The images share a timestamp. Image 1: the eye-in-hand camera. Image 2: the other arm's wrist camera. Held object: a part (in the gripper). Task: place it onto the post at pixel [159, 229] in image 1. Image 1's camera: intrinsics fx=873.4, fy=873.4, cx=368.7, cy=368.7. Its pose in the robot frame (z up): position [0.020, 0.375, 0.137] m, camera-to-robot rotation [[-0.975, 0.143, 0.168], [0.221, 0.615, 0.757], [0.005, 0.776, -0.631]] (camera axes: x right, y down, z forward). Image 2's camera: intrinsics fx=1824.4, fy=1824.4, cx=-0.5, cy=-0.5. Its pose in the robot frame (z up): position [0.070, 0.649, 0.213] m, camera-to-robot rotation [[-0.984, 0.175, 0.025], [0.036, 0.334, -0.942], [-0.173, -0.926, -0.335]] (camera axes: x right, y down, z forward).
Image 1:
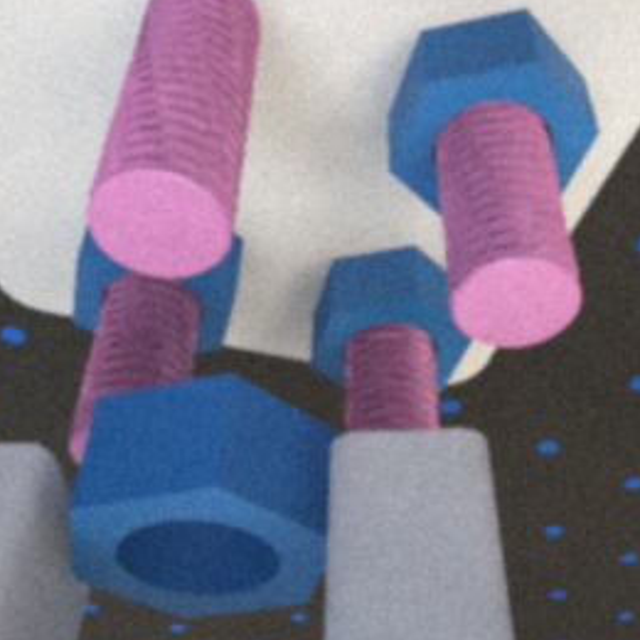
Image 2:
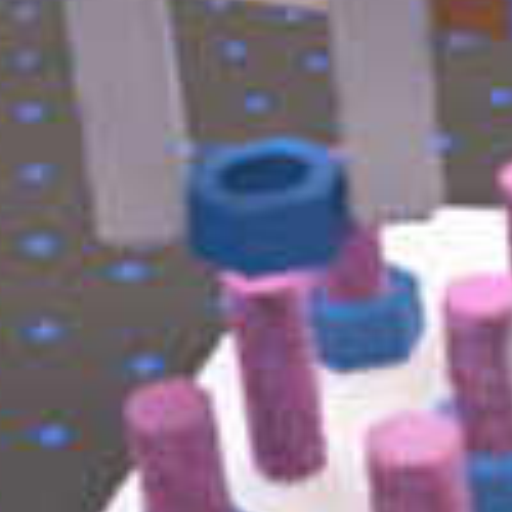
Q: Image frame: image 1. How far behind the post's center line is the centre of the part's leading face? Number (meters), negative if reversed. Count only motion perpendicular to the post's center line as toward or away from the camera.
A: 0.0125

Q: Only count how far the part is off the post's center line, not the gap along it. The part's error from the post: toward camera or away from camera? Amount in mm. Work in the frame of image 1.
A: Away from camera, 12.5 mm.

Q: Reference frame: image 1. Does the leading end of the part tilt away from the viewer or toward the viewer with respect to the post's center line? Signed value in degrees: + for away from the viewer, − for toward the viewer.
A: 0
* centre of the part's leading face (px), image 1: (213, 450)
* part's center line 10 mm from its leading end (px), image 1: (199, 558)
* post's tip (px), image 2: (262, 269)
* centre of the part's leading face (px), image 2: (274, 241)
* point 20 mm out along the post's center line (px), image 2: (244, 143)
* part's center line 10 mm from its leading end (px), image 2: (264, 174)
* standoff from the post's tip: 0.0120 m
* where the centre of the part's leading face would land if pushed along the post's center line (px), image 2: (284, 319)
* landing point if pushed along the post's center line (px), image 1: (227, 342)

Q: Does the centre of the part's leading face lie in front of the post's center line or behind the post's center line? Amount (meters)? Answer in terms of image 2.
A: in front, 0.0143 m

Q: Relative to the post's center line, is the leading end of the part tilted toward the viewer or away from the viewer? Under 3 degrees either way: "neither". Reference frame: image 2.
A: neither
